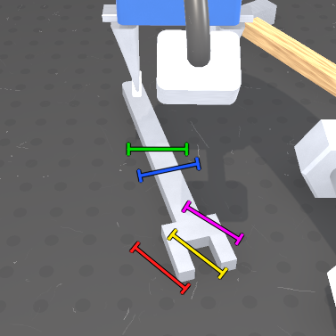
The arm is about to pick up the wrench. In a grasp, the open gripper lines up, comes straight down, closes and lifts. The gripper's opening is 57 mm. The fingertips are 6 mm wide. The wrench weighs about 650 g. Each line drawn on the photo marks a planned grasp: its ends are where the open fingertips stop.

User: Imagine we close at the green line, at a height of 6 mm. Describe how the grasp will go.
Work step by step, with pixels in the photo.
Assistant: Open fingertips: (128, 149) and (186, 149)
Way in: clear.
The fingers overlap it by 7 mm from their tips.
Width at the pads: 24 mm
Once gripped, the pads press on it about 15° from head-on.
Weight: about 650 g
Center of mass: (166, 170), 33 mm horizontally from the middle of where it's gripped
That's more twist than the pads can resist.
Answer: It swings in the fingers, since they grip too far from its center of mass.
